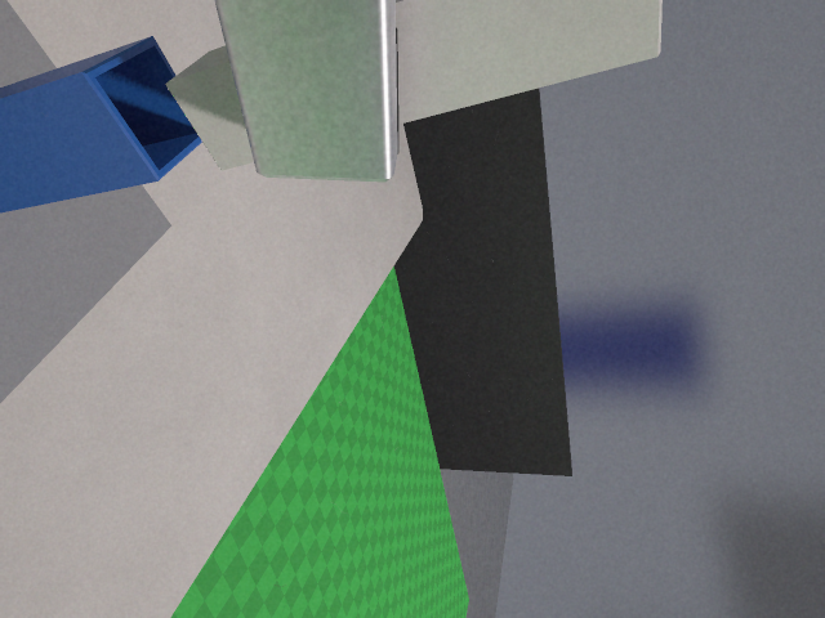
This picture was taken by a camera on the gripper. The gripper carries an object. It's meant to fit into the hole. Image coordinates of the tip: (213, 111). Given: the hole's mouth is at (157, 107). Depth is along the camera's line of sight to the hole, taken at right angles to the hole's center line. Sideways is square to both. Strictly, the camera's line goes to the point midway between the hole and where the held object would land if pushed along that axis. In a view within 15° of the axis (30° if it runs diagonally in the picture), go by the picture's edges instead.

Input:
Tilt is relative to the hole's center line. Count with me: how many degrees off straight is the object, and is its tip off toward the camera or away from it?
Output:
3 degrees, toward the camera.
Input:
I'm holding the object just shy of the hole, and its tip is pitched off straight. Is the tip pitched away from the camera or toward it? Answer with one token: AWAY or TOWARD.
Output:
TOWARD
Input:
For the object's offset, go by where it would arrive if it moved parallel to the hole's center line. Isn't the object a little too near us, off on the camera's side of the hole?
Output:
No
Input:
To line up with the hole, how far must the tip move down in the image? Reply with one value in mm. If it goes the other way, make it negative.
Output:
-3
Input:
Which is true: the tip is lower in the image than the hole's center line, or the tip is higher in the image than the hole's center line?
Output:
Lower
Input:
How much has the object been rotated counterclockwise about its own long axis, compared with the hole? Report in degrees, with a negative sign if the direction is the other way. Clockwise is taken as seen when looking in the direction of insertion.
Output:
+1
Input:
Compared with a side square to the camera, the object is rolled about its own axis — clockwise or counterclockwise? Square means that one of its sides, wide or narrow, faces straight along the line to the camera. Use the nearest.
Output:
Counterclockwise
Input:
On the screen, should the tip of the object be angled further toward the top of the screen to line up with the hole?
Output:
Yes
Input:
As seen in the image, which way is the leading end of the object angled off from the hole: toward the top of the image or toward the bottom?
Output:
bottom
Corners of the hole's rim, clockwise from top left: (94, 77), (154, 45), (205, 131), (159, 170)
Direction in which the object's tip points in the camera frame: [-0.94, 0.12, 0.32]
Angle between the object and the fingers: 72°
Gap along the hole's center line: 11 mm
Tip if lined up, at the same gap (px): (204, 94)
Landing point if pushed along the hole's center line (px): (166, 123)
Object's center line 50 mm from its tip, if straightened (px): (492, 40)
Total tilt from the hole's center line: 3°
